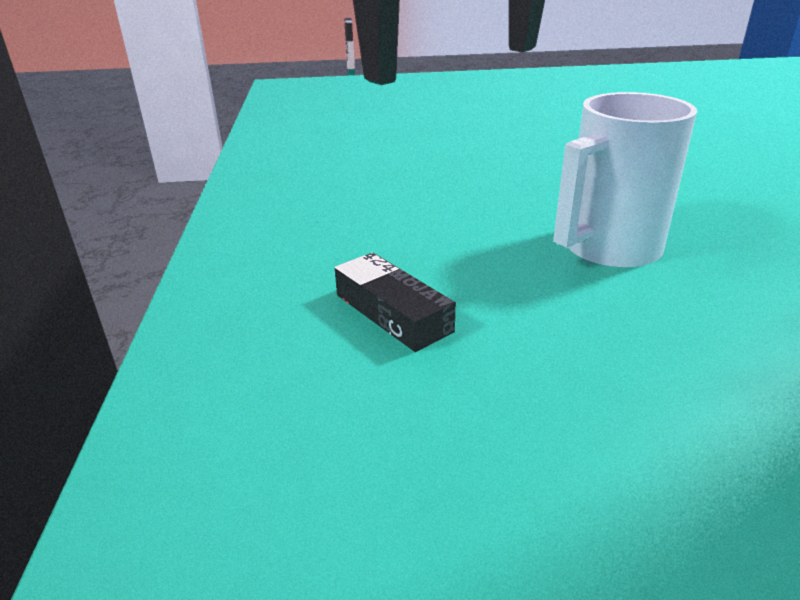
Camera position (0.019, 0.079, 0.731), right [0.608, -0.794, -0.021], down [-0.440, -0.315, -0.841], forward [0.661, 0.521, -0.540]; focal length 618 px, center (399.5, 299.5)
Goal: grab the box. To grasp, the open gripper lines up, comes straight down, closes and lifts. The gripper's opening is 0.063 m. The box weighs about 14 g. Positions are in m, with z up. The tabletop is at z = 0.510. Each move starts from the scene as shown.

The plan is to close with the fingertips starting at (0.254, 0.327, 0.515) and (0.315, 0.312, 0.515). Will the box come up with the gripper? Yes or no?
Yes

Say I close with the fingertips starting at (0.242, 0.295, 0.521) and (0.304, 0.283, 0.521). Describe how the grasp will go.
It's held firmly, and lifts cleanly.

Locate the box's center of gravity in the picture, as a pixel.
(392, 298)

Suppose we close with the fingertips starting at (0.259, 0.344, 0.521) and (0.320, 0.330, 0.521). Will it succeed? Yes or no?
No

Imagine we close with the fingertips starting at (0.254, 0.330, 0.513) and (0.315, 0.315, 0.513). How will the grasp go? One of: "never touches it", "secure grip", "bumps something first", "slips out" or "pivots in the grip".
secure grip

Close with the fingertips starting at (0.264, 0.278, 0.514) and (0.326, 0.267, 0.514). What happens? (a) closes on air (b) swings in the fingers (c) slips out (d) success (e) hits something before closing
e

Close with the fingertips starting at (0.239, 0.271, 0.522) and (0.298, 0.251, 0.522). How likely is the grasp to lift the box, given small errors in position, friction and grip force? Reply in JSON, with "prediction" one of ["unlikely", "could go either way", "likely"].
{"prediction": "likely"}

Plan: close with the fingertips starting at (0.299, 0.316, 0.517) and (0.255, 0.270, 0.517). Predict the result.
A finger hits the box on the way in.

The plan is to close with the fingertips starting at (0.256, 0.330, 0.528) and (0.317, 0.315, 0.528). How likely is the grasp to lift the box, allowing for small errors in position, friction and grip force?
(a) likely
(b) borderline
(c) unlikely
a

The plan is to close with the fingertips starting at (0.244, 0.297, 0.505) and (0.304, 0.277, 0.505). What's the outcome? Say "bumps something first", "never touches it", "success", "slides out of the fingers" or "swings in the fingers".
bumps something first
